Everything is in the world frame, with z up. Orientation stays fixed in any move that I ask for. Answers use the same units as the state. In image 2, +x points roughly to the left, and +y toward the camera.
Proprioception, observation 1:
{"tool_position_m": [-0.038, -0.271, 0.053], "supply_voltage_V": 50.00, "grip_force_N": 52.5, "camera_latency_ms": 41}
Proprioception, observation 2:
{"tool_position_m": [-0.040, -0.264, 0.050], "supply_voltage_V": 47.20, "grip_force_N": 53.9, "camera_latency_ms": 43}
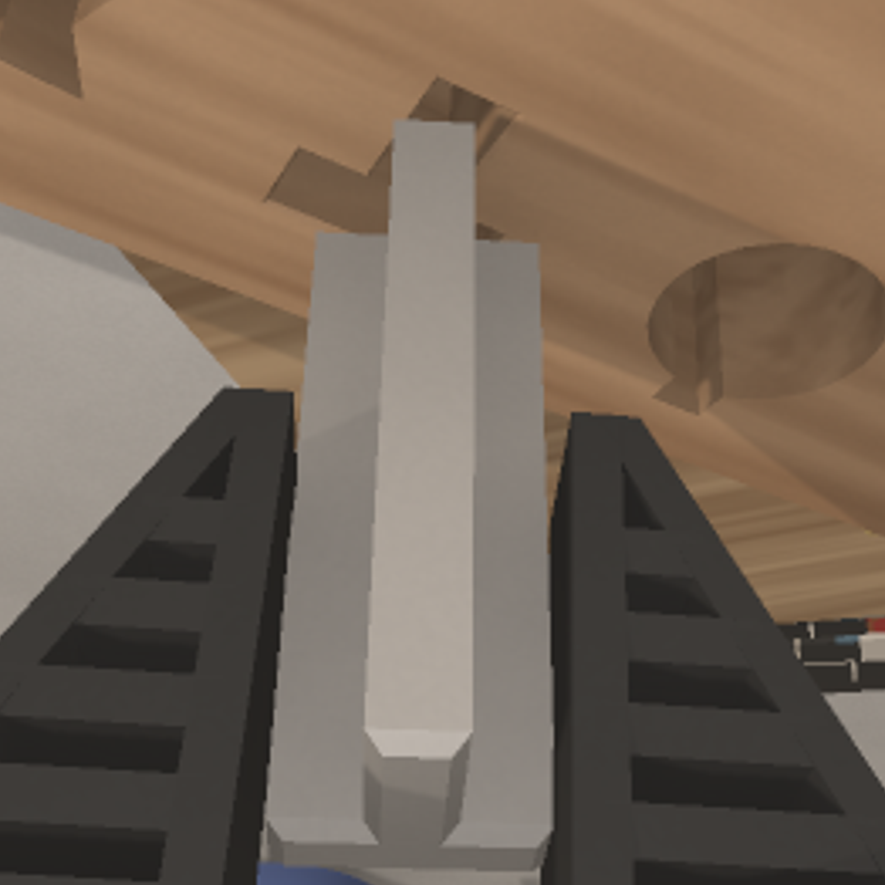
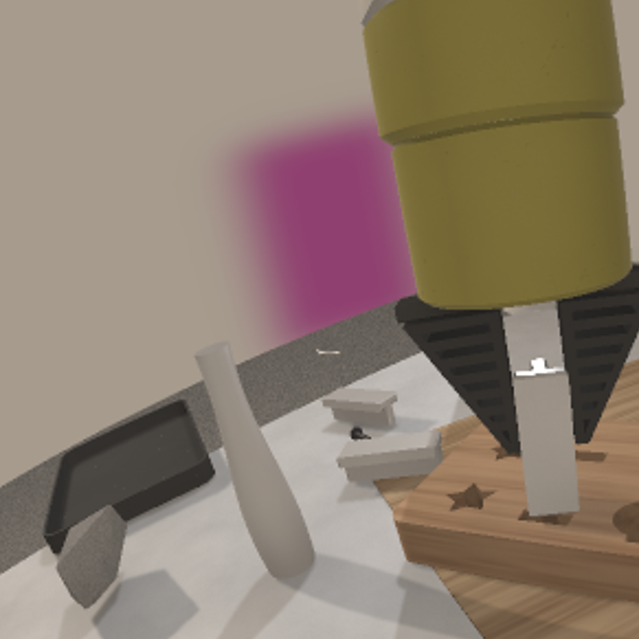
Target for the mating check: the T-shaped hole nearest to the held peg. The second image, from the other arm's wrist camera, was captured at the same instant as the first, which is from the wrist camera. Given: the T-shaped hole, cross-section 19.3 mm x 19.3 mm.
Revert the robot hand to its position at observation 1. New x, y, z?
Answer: [-0.038, -0.271, 0.053]
